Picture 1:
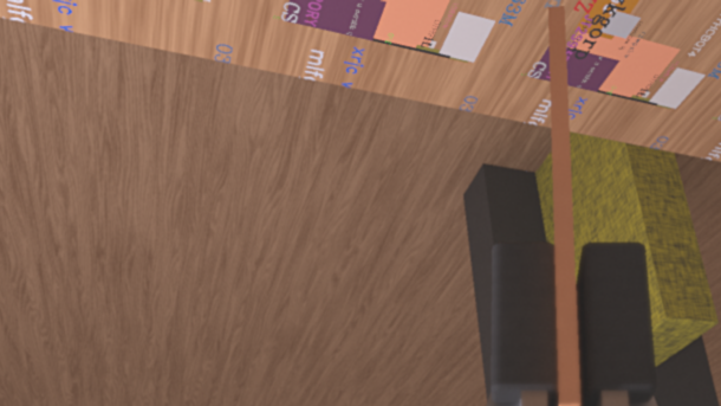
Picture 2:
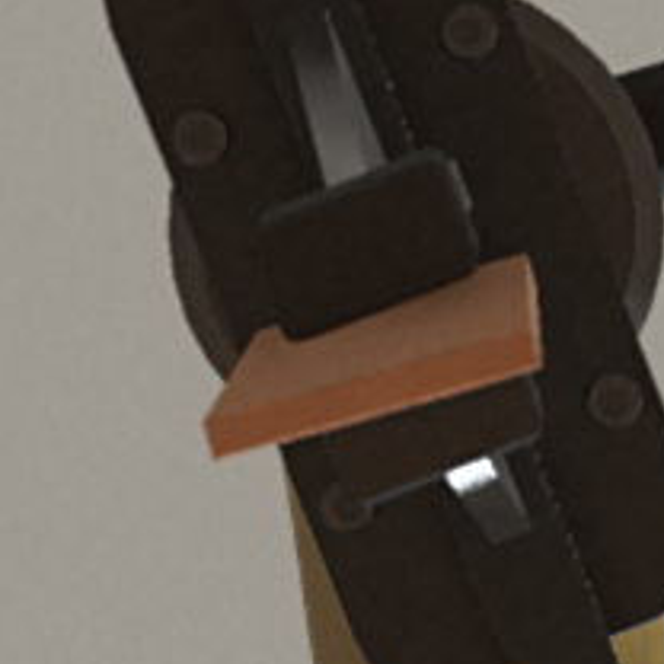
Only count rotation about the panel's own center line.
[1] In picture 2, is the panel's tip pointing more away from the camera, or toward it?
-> Toward

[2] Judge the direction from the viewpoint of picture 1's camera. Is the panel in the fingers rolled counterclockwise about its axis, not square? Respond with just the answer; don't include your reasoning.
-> Yes

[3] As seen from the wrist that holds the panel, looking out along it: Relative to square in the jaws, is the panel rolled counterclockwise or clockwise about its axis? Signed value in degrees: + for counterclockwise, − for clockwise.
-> 5
